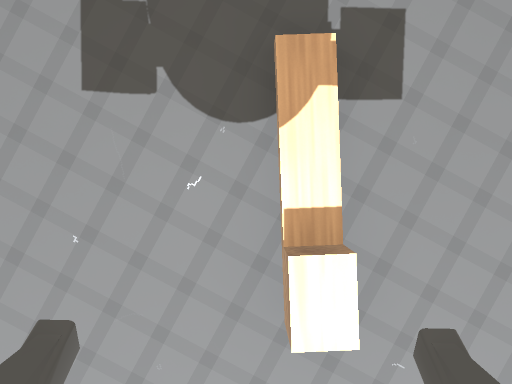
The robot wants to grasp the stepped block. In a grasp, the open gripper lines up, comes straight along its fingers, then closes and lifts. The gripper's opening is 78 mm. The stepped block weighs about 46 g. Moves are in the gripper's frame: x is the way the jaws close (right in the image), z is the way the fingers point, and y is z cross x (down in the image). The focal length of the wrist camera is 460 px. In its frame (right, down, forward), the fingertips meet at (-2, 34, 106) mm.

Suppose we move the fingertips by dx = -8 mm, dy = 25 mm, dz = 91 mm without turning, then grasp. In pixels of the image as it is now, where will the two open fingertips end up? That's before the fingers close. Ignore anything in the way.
(140, 227) and (320, 231)

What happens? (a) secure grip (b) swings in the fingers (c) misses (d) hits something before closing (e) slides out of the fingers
d
